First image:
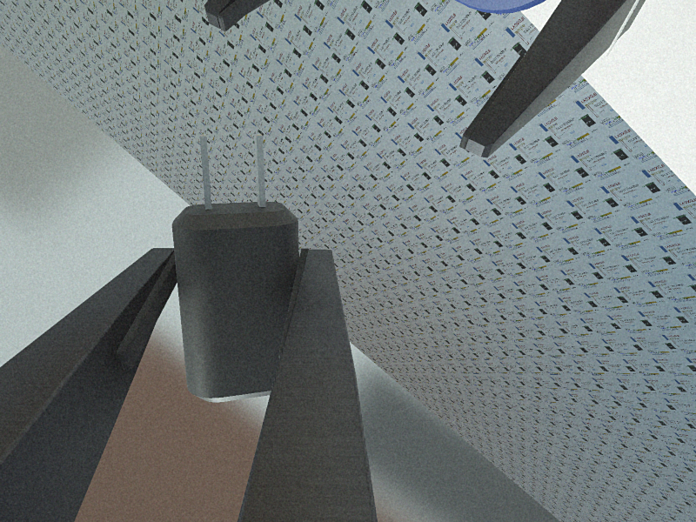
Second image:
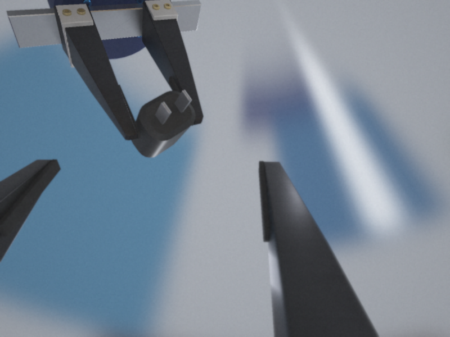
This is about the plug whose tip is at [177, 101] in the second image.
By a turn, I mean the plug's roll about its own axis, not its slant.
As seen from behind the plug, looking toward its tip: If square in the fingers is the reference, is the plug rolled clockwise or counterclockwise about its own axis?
Clockwise
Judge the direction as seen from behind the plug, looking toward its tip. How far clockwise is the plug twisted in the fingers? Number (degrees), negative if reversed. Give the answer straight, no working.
18.1
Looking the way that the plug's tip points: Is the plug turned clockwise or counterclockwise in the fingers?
Clockwise
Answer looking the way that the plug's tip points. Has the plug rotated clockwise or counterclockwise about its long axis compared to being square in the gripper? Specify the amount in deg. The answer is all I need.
Clockwise, 18.1°
